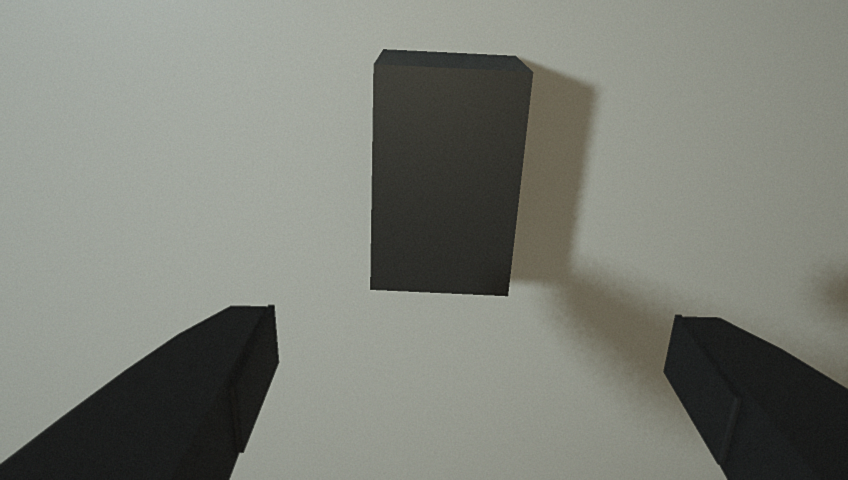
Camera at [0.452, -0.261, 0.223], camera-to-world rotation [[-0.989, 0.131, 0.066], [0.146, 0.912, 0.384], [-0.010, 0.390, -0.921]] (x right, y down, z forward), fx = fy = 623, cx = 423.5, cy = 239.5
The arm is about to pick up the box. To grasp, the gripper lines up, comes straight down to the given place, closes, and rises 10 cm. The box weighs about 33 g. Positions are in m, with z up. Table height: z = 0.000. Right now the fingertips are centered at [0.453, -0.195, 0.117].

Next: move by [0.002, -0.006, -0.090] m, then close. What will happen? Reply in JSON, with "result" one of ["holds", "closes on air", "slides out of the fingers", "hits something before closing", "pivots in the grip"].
{"result": "holds"}

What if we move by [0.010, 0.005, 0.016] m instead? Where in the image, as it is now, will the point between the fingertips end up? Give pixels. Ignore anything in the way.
[424, 415]

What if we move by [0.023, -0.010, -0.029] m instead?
[361, 249]
